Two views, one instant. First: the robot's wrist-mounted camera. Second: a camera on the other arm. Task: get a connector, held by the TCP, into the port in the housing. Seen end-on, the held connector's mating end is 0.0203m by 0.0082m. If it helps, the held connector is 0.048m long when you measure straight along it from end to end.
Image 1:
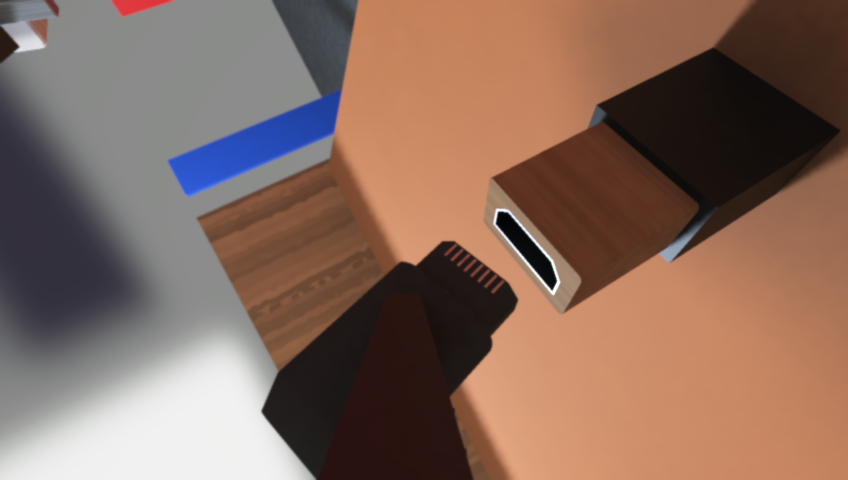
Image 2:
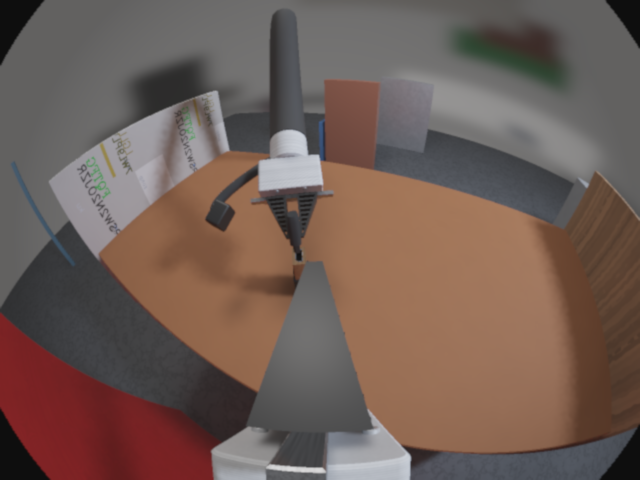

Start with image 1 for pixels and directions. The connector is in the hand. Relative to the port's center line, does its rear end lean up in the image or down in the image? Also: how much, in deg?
14 deg down
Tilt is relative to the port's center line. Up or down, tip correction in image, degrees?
Down 14°
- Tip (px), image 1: (479,270)
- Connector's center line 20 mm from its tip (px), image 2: (294,234)
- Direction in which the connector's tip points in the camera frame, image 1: [0.69, -0.62, 0.38]
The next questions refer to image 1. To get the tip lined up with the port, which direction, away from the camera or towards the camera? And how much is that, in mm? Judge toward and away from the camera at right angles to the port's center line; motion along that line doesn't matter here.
1 mm away
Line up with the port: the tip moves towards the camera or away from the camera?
Away
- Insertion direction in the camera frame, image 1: [0.85, -0.45, 0.26]
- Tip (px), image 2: (296,249)
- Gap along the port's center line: 12 mm
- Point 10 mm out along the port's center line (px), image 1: (487,268)
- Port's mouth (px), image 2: (298,255)
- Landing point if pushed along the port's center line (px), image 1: (526,243)
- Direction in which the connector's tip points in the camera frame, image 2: [0.06, 0.88, 0.47]
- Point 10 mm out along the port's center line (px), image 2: (297,250)
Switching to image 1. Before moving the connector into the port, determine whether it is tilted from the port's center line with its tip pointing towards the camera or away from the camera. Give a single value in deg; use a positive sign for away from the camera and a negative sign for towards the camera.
6
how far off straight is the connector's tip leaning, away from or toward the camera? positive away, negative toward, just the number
+6°
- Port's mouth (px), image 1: (525,246)
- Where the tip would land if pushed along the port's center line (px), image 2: (297,255)
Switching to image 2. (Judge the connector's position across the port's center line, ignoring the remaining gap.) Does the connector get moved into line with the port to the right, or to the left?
right
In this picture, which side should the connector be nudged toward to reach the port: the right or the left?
It should be nudged toward the right.
